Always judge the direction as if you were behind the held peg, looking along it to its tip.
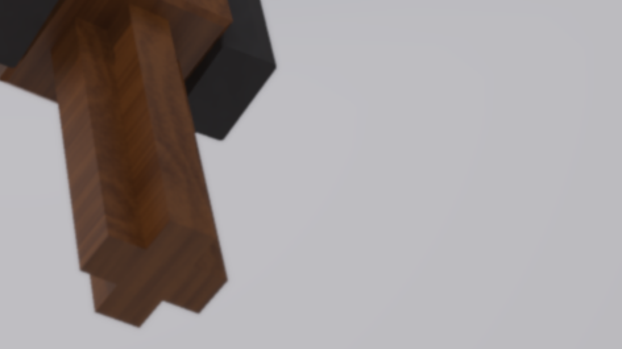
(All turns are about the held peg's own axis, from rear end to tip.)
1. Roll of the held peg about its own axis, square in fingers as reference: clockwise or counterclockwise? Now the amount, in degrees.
Counterclockwise, 3 deg

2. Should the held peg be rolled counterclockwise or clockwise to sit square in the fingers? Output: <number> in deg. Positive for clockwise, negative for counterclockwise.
3
